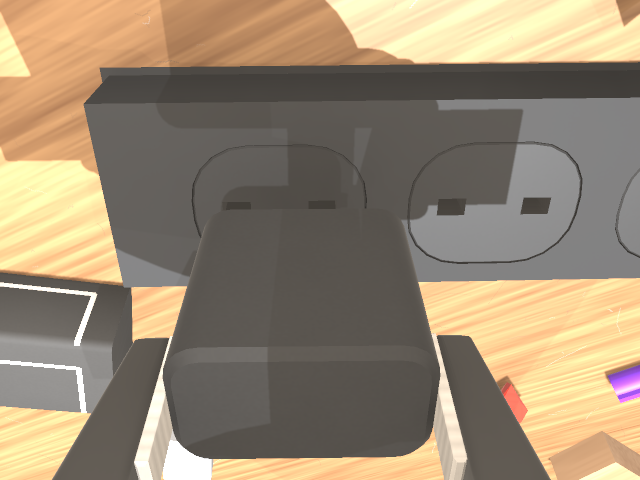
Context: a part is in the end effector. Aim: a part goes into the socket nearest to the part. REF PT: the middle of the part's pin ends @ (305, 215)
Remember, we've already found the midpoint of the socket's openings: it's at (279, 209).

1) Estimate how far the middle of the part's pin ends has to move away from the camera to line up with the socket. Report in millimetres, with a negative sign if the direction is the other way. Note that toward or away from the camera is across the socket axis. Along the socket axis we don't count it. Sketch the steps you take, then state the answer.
Tip at (305, 215), socket at (279, 209)
Gap along the axis ≈ 6.2 mm
Pushed straight in, it lands at (305, 203)
Its miss has a component of 6.7 px nearer to the camera
Scale that way ≈ 3.41 px/mm
Offset = 6.7 / 3.41 = 2.0 mm
So: 2.0
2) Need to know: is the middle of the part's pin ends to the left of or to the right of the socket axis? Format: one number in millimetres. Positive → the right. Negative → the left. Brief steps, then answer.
Tip at (305, 215), socket at (279, 209)
Gap along the axis ≈ 6.2 mm
Pushed straight in, it lands at (305, 203)
Its miss has a component of 25.4 px to the right
Scale that way ≈ 3.9 px/mm
Offset = 25.4 / 3.9 = 6.5 mm
So: 6.5
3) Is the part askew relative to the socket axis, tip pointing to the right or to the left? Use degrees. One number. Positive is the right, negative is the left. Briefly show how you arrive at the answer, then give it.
Tip at (305, 215)
50 mm back along its center line: (303, 357)
If it were straight, that would be at (307, 356)
The difference has a component of 4.2 px to the left
At about 5.65 px/mm, that's 4.2 / 5.65 = 0.7 mm
Its tail end leans asin(0.7 / 50) = 1° that way, so its tip points to the right
So: 1
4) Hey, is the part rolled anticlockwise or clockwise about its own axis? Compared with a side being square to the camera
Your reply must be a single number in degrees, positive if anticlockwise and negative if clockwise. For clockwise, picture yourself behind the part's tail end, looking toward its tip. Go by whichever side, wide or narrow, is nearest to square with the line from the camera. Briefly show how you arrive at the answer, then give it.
Across its tip, its midline runs from (248, 216) to (362, 215)
Square to the camera, that would run from (248, 214) to (362, 216)
So it's rolled about 2° anticlockwise
So: 2
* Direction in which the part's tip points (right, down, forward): [-0.01, -0.54, 0.84]
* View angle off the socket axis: 29°
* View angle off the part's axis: 30°
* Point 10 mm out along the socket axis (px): (278, 229)
